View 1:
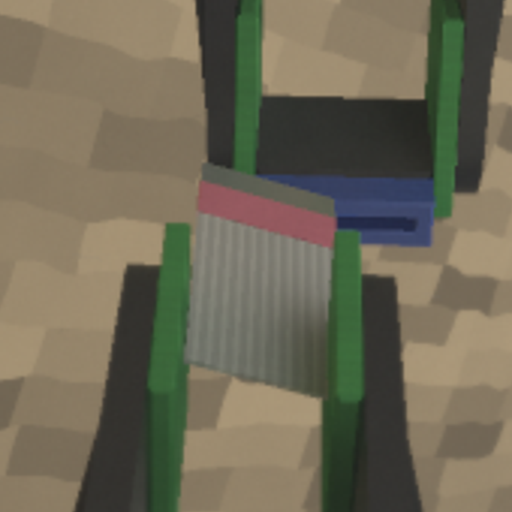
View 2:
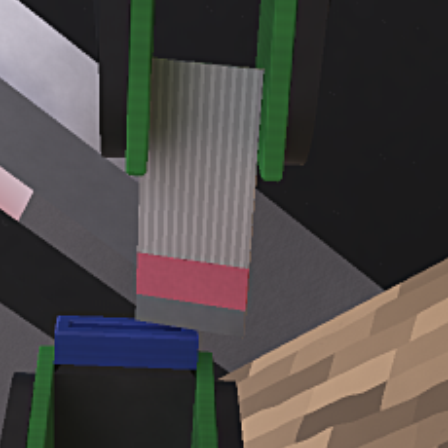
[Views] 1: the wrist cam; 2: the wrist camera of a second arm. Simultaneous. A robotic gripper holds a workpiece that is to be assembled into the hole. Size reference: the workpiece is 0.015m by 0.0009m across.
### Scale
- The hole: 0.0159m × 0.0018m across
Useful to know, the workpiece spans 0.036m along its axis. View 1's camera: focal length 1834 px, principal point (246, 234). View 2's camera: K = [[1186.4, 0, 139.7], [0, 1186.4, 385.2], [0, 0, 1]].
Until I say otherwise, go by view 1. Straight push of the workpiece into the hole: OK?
Not yet. Tilt the workpiece's tail end 3° further from the camera, pivoting on its tip. Twist it 17° anticlockwise, as seen from its tail end. Move the workpiece 8.4 mm to the right and 7.6 mm further from the camera. Then slide it straight in.
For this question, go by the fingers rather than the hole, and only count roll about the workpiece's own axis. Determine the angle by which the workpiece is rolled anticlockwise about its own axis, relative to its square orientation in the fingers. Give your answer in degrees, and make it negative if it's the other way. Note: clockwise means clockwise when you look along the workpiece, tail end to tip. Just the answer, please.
-15
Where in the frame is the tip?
(267, 183)
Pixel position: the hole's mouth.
(342, 224)
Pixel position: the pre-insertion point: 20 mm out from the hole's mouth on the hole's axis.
(343, 335)
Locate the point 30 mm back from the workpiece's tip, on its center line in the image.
(263, 345)
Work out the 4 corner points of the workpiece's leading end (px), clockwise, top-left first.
(202, 161), (334, 198), (331, 205), (200, 168)
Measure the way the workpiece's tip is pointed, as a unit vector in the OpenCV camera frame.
[0.02, -0.53, 0.85]
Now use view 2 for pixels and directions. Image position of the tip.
(189, 327)
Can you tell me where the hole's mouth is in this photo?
(127, 325)
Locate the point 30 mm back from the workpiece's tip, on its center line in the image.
(200, 109)
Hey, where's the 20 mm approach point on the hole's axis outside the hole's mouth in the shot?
(132, 189)
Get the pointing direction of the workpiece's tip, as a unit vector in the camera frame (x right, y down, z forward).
[-0.02, 0.86, 0.51]
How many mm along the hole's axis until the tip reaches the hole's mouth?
3.6 mm
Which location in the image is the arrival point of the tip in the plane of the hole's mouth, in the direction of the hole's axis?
(187, 351)
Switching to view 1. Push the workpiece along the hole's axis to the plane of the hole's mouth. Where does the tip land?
(268, 165)
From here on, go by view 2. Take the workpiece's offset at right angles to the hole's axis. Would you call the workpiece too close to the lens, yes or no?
Yes
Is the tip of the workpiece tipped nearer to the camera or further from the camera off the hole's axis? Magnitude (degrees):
Further, 3°
